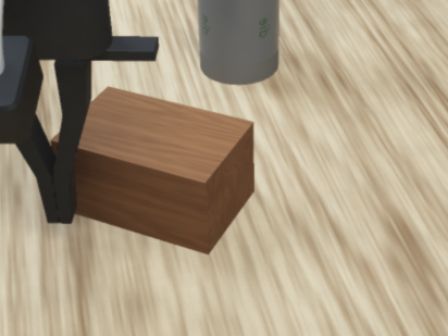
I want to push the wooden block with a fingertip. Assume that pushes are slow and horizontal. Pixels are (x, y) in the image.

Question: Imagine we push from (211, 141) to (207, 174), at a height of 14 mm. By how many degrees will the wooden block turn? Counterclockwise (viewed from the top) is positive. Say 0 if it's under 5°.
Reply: -22

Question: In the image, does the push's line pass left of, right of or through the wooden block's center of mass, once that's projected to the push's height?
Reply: Right of it

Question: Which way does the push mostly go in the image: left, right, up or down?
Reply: down
